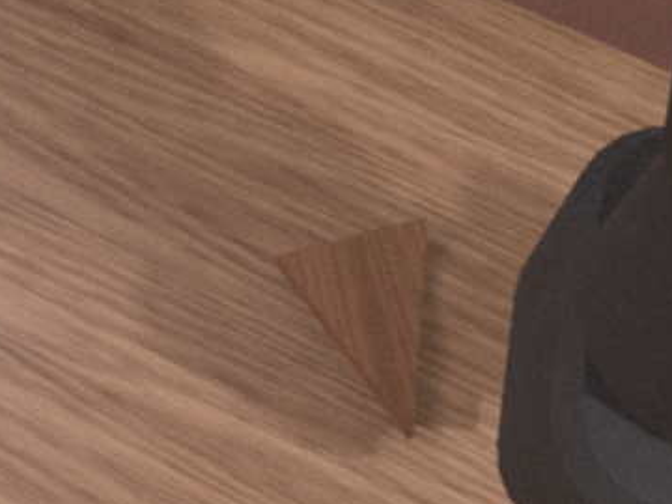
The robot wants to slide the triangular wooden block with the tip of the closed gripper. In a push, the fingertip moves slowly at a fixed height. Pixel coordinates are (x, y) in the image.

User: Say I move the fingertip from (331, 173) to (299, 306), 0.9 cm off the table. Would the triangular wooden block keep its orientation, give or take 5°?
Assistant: No.
